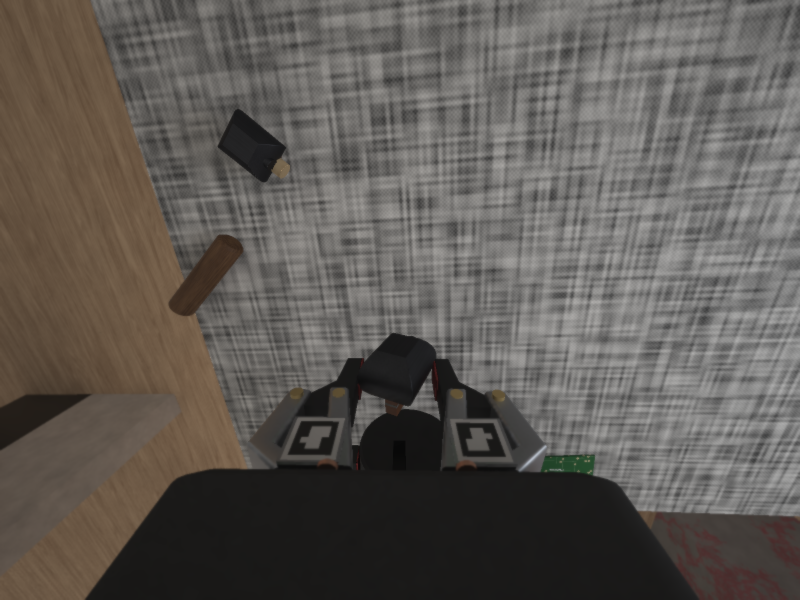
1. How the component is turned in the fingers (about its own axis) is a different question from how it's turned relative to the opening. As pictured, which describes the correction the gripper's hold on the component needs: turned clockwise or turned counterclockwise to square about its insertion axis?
It needs to be turned counterclockwise.

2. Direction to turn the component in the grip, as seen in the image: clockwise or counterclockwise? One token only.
counterclockwise

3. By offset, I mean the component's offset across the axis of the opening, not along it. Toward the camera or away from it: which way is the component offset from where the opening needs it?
Away

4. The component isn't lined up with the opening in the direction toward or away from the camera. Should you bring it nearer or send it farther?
Nearer

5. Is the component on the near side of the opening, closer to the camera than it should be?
No

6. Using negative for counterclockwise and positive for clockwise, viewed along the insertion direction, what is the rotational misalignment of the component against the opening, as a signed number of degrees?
+24.2°
